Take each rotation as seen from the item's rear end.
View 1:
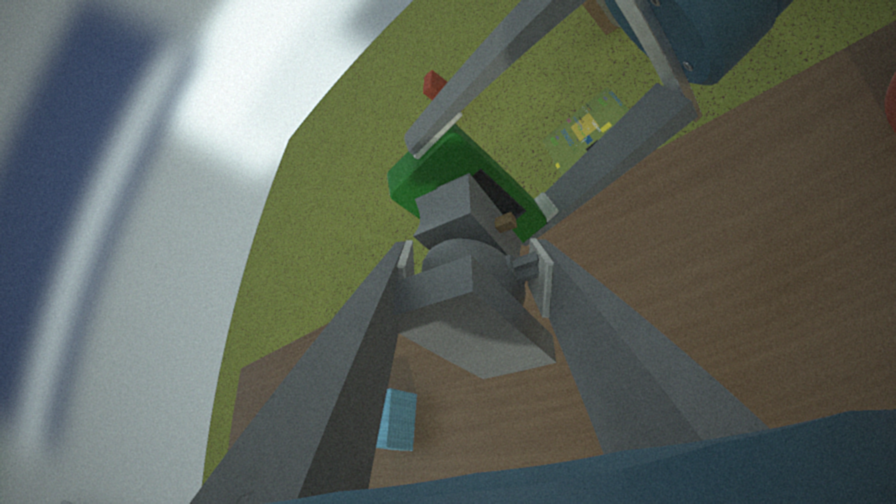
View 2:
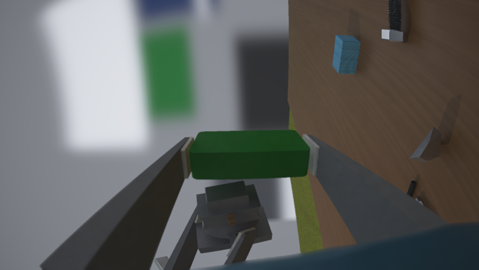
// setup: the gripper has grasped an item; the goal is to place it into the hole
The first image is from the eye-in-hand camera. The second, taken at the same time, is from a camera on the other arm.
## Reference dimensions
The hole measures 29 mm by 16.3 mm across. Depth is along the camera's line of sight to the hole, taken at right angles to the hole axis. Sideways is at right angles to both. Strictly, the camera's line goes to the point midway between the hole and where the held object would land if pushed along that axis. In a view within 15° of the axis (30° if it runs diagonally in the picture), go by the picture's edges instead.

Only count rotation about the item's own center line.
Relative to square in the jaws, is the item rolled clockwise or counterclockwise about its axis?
counterclockwise
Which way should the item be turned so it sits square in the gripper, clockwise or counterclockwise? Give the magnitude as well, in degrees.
clockwise, 31 deg
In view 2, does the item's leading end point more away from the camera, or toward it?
toward
